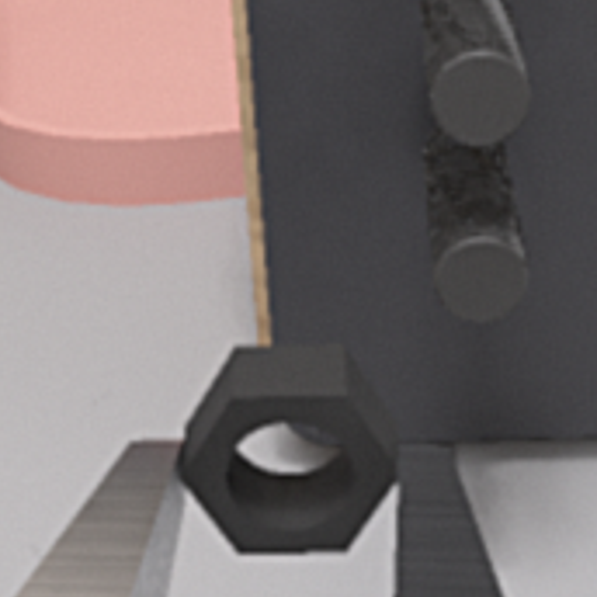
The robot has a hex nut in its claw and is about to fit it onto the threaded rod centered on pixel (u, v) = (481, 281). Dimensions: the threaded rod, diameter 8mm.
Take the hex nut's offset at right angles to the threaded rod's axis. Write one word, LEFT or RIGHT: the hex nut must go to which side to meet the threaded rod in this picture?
RIGHT
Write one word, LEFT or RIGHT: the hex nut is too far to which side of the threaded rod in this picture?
LEFT
